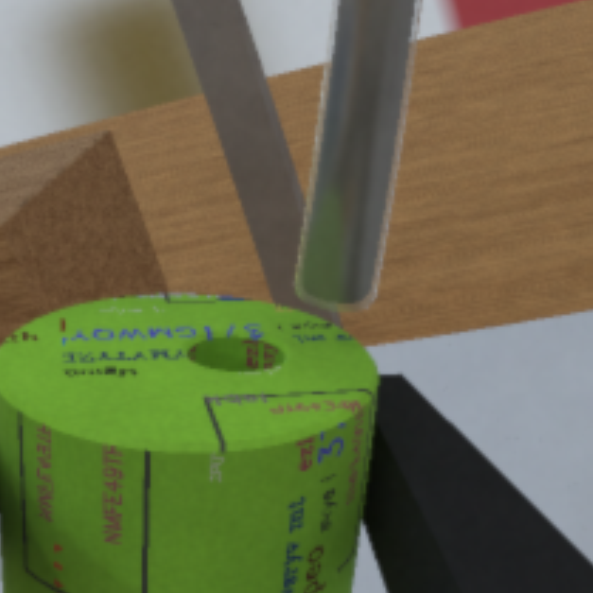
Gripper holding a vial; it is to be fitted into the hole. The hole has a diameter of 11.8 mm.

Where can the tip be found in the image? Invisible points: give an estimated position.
[333, 297]
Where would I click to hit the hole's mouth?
[236, 349]
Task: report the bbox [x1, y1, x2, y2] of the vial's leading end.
[297, 282, 370, 312]
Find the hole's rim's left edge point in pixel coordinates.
[187, 346]
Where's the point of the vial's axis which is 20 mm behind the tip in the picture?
[359, 132]
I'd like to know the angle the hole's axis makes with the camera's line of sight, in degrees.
68
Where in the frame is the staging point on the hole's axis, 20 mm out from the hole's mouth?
[242, 186]
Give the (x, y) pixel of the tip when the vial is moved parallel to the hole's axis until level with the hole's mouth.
[329, 351]
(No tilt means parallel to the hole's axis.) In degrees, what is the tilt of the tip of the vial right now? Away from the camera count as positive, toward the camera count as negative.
+3°
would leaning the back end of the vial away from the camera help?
yes
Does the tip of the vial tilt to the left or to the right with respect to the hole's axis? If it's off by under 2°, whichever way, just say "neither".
Left
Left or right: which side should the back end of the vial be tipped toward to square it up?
Left
